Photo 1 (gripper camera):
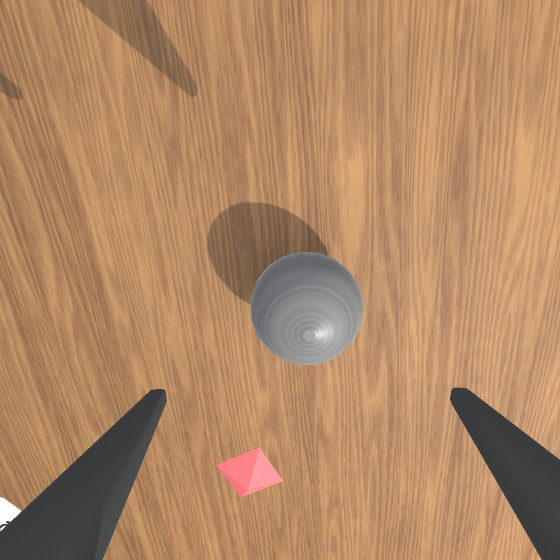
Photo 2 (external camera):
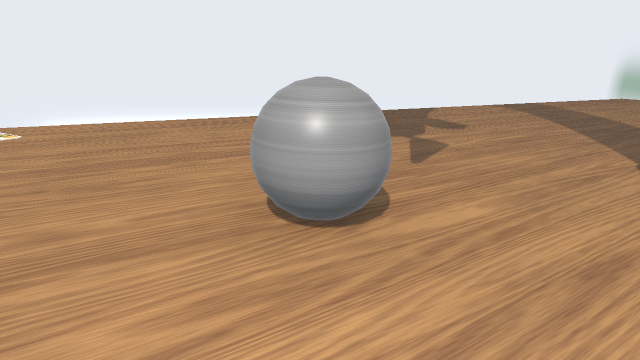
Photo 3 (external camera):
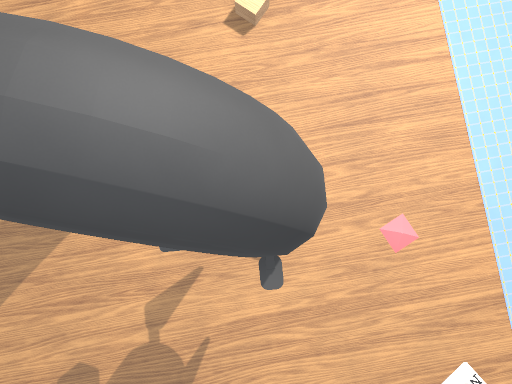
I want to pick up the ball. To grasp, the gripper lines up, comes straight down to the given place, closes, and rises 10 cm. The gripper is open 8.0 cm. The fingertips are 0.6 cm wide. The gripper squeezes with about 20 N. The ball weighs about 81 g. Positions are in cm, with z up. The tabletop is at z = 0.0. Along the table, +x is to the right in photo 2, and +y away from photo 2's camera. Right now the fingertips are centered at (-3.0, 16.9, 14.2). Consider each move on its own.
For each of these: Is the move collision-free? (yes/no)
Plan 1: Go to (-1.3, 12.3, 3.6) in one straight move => no
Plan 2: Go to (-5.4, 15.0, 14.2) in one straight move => yes
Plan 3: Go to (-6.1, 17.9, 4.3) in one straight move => no
